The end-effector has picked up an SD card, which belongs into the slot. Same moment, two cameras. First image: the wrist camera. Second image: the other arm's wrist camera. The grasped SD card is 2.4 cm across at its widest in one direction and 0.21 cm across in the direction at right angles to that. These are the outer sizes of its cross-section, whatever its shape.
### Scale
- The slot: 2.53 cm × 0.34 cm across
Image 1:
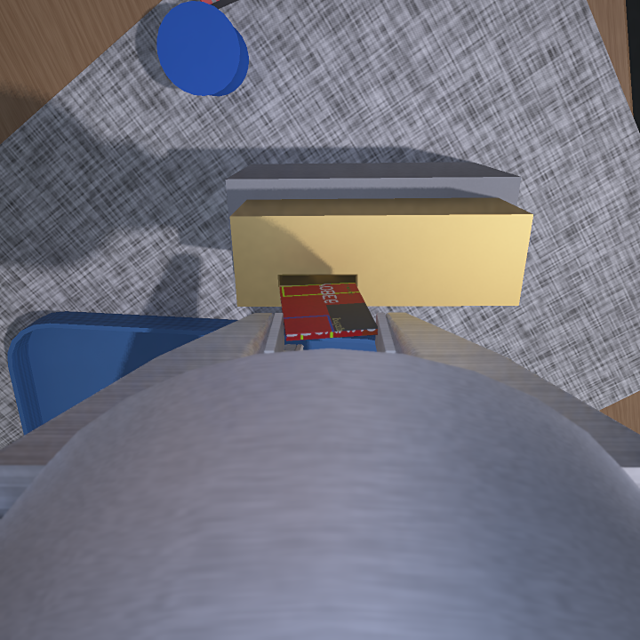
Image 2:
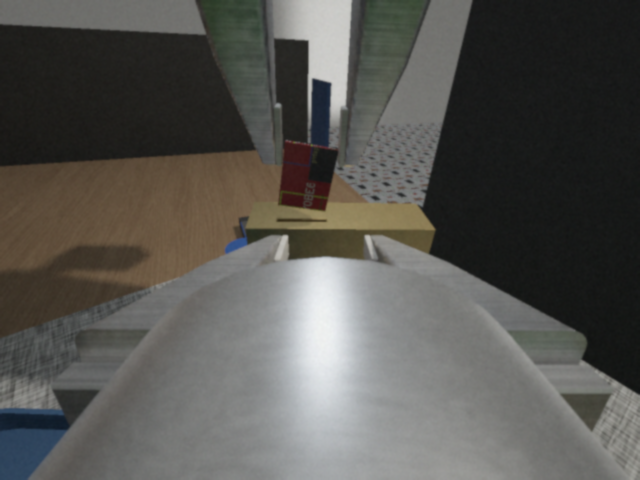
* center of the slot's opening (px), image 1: (317, 280)
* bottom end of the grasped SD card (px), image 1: (317, 287)
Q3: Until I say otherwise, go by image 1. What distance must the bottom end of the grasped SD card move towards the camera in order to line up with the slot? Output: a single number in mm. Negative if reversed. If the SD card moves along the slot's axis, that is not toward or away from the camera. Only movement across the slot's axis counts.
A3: 0
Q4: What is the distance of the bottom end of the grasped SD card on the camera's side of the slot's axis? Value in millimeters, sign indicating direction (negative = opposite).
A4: 0
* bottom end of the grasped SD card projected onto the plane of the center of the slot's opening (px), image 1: (317, 280)
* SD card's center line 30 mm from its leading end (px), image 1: (331, 331)
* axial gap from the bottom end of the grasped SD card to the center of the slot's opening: 7 mm
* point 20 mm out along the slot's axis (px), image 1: (316, 302)
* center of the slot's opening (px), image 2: (301, 219)
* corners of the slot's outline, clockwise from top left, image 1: (279, 275), (356, 275), (356, 285), (279, 285)
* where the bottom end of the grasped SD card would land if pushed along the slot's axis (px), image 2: (301, 219)
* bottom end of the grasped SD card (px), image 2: (301, 207)
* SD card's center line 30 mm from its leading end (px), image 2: (311, 149)
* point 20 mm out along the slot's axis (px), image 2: (301, 183)
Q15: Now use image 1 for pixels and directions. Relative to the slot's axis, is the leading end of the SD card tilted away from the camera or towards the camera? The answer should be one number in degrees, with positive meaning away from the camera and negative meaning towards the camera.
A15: -3.0
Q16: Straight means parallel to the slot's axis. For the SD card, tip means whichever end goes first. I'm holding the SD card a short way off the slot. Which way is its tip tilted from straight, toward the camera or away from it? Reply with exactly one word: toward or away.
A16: toward
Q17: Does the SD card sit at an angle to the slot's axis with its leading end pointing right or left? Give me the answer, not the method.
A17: left
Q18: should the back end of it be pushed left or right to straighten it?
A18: left
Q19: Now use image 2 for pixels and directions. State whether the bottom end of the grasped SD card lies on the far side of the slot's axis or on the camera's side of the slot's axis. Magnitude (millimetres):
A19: 0 mm
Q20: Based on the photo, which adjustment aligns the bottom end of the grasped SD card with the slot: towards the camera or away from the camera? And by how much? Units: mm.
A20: 0 mm
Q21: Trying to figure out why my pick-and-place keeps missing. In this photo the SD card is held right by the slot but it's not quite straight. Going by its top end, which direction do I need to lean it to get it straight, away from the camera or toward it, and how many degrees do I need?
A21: Away from the camera, 3.7°
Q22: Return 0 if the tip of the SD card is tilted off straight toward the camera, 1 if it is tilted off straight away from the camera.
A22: 1
